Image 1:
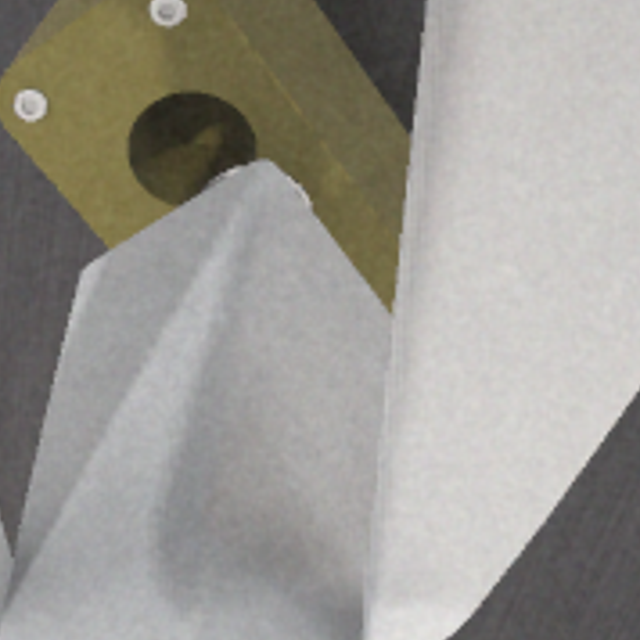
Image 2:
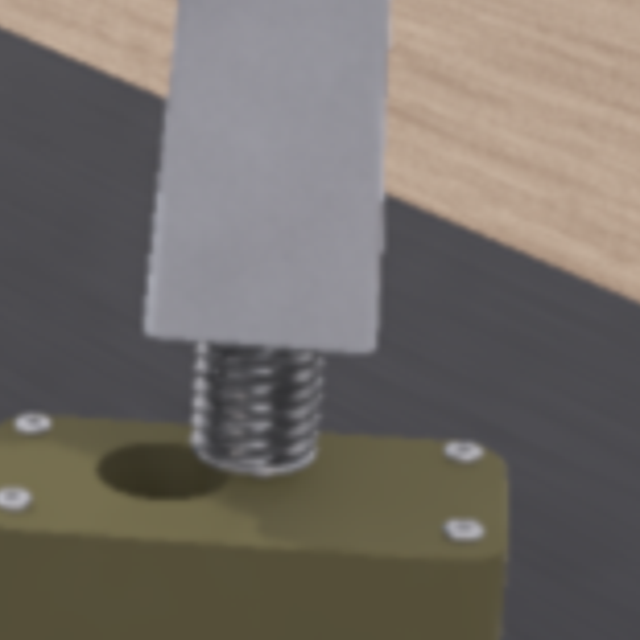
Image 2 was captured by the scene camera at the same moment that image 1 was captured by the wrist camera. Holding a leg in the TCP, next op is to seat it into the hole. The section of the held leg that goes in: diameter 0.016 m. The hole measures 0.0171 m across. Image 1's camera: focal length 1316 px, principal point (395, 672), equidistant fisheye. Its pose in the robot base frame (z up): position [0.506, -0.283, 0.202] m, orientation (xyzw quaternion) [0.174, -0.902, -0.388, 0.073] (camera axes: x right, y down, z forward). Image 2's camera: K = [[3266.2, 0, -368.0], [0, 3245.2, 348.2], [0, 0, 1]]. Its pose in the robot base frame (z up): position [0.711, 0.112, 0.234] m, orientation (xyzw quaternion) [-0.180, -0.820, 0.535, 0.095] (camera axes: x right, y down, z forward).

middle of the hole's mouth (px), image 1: (192, 151)
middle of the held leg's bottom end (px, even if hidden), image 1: (254, 215)
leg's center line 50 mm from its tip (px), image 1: (212, 450)
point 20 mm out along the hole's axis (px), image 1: (169, 220)
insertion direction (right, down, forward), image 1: [0.00, -0.73, 0.69]
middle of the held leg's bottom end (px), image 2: (253, 451)
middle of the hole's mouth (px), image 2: (162, 471)
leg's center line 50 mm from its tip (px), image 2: (279, 86)
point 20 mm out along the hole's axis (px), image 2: (167, 329)
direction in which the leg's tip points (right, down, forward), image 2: [0.02, 0.91, 0.42]
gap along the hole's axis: 2.5 mm
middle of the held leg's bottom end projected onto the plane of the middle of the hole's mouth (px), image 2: (252, 469)
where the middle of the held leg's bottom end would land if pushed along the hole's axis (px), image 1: (256, 206)
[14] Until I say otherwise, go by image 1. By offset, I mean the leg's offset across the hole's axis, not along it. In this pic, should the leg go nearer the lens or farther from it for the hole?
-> Nearer
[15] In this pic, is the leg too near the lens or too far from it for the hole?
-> Too far
